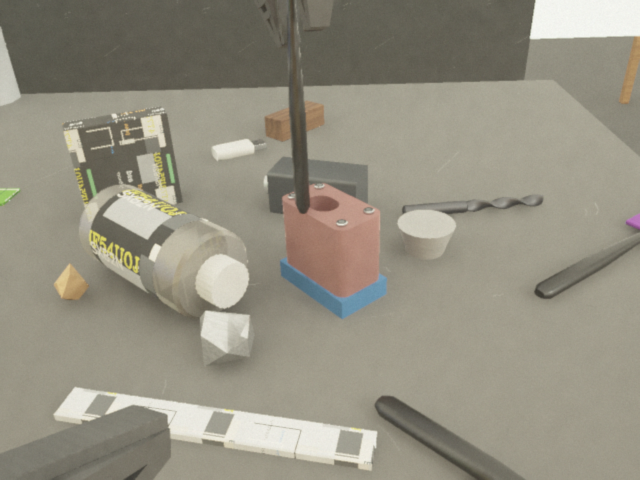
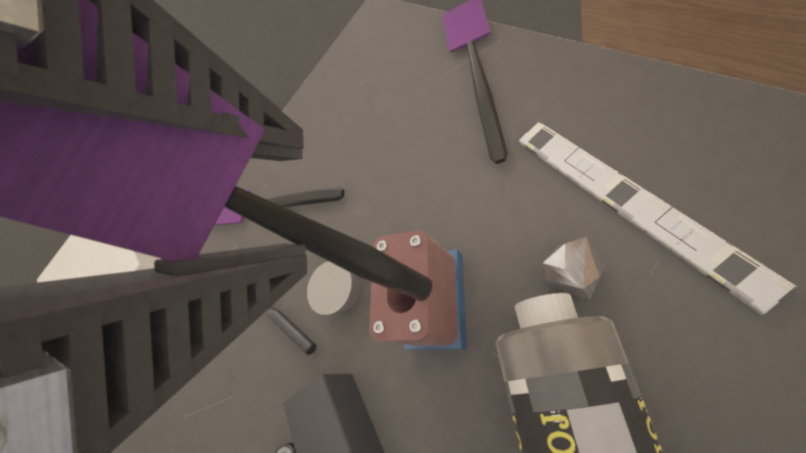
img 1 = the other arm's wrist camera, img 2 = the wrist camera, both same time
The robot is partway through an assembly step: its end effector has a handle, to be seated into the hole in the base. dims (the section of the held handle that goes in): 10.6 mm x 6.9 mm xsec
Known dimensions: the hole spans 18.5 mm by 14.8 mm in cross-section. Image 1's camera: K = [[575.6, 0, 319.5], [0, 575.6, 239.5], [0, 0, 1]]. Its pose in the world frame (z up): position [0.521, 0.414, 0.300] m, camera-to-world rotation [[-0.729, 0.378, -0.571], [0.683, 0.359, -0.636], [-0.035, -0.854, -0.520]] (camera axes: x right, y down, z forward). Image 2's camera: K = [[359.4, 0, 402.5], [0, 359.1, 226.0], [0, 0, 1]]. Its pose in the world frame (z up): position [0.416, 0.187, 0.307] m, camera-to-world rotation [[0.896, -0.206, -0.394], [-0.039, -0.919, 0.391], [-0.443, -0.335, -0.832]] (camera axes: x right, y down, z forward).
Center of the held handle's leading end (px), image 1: (302, 210)
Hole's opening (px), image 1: (322, 203)
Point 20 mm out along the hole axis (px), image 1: (321, 167)
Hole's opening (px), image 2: (401, 292)
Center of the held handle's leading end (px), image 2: (426, 290)
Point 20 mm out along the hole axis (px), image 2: (379, 283)
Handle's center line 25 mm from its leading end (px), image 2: (401, 278)
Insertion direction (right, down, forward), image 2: [0.44, 0.34, 0.83]
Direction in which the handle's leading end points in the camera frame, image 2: [0.44, 0.34, 0.83]
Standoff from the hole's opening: 0.1 mm
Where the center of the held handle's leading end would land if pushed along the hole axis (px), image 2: (427, 290)
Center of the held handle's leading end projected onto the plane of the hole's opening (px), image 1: (302, 211)

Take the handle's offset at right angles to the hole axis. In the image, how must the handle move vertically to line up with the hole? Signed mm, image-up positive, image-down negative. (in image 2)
-5.0 mm

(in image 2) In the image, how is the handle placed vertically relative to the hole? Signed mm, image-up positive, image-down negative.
+5.0 mm

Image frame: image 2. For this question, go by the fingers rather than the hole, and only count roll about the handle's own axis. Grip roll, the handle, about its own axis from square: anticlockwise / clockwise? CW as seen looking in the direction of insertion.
Clockwise

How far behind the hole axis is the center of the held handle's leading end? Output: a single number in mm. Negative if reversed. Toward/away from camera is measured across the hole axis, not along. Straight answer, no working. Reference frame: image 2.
-11.2

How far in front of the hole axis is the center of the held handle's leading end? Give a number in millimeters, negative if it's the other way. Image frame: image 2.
11.2

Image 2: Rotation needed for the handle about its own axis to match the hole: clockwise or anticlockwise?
Anticlockwise
